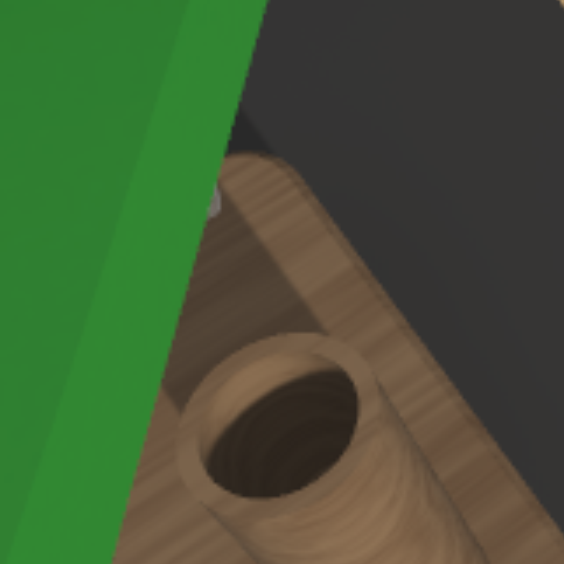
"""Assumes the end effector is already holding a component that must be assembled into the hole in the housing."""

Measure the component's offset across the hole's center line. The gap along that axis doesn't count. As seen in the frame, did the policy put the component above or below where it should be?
Above
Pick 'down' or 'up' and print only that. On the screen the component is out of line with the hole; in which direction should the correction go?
down
